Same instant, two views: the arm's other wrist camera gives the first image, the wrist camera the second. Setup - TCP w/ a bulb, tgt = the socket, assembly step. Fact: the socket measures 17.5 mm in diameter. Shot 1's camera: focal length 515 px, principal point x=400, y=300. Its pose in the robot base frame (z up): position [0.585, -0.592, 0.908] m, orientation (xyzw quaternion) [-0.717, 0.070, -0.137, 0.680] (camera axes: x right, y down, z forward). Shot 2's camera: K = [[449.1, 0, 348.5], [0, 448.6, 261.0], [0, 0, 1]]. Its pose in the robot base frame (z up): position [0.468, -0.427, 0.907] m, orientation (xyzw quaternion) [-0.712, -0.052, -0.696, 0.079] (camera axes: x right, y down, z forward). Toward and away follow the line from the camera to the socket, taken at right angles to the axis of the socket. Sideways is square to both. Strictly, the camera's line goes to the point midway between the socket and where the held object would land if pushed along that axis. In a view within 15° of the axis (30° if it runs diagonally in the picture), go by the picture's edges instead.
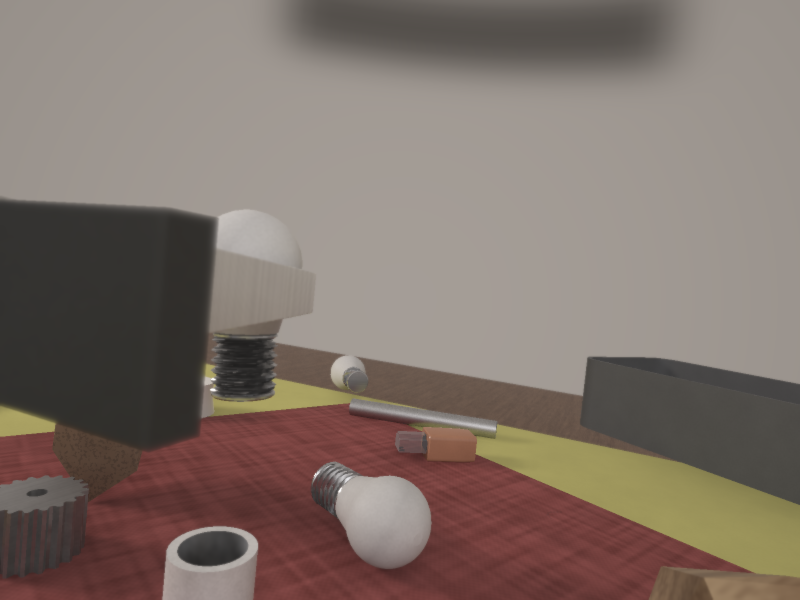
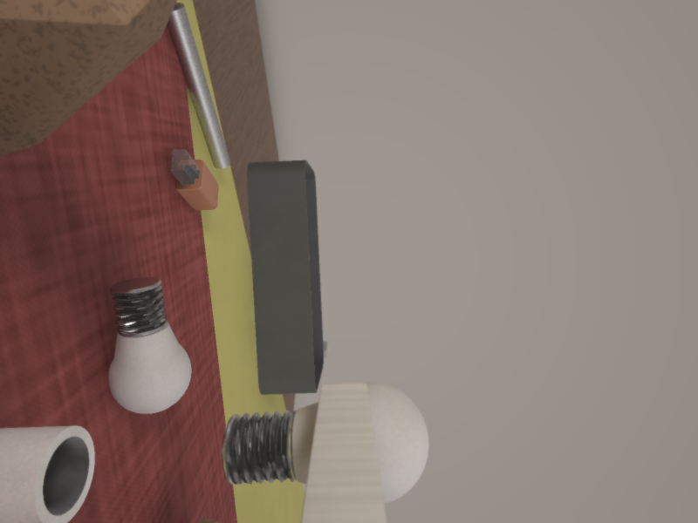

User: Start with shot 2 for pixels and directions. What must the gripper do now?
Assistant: Swing the bulb's tail end 3 degrees further from the camera, pivoting on its leading end. Shift the bulb 4.8 mm toward the bottom of the picture and 3.1 mm nearer to the camera. Then guide it straight in.
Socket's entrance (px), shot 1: x=213, y=547
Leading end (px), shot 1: x=243, y=395
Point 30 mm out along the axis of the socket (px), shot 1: x=223, y=433
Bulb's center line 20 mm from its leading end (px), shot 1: x=246, y=320
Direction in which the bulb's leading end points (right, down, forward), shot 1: [-0.04, 1.00, 0.02]
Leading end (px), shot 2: x=232, y=448
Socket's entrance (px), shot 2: x=67, y=474
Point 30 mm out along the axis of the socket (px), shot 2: x=190, y=470
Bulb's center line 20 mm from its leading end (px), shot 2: x=310, y=443
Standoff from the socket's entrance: 39.1 mm
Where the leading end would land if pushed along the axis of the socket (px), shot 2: x=79, y=453
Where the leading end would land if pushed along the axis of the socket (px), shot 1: x=230, y=538
